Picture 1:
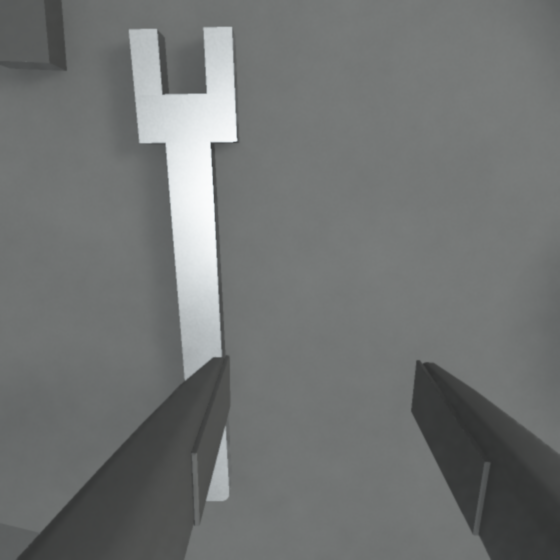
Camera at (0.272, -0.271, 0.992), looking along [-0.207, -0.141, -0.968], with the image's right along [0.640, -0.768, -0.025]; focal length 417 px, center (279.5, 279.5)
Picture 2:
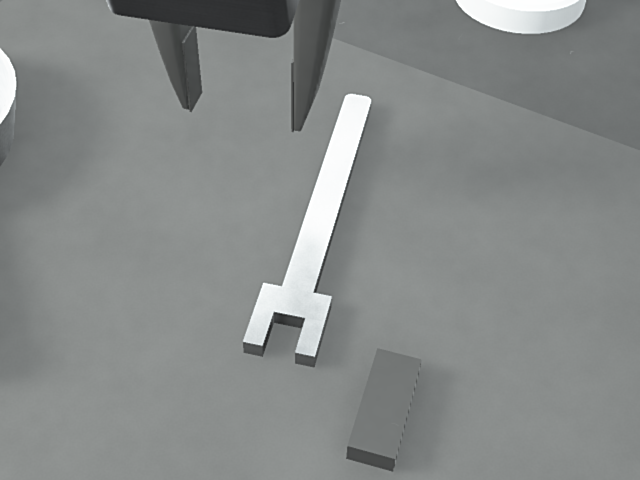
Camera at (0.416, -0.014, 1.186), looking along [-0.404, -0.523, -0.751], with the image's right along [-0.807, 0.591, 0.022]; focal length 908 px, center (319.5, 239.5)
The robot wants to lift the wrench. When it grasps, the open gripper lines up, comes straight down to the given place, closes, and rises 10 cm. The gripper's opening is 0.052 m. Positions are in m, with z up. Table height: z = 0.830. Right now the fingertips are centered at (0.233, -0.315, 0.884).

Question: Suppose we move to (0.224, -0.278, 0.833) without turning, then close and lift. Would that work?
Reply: Yes
